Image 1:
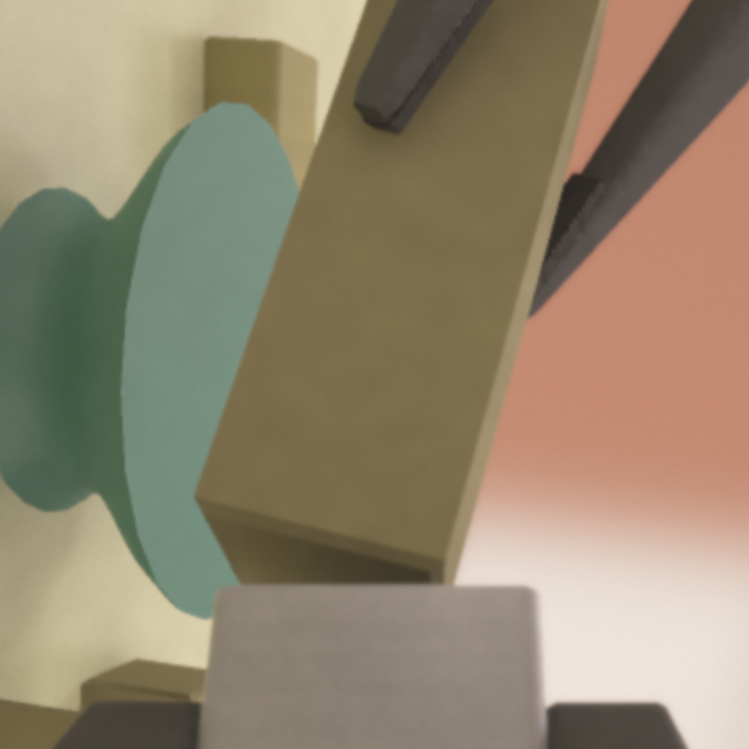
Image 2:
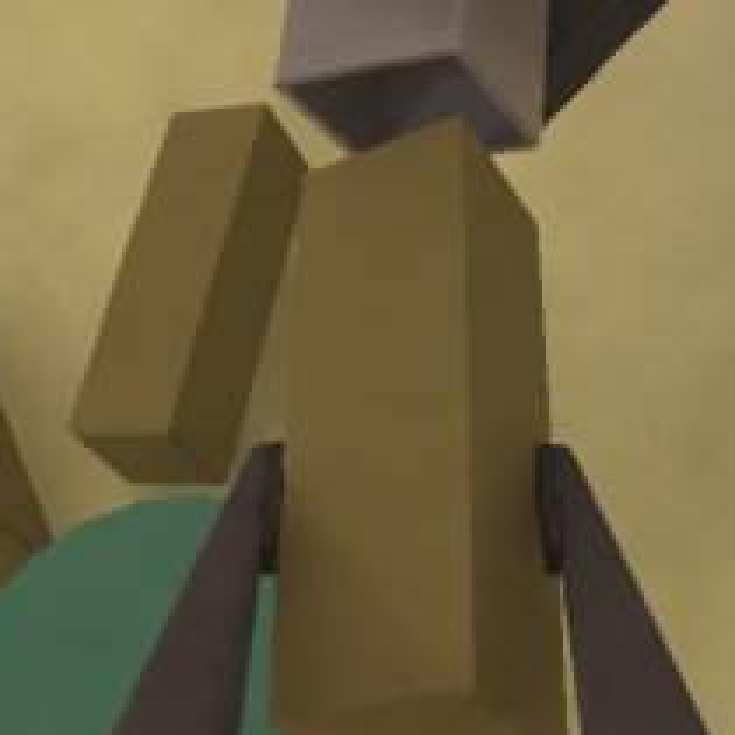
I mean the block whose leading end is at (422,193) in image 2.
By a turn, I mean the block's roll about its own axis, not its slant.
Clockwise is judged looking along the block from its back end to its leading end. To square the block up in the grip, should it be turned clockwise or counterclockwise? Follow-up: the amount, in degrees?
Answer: clockwise, 28.5°

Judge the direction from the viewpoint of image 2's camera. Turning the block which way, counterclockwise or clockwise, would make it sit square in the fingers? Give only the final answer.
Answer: clockwise

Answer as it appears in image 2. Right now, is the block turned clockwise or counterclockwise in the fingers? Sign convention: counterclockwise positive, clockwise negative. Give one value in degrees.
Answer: +28.5
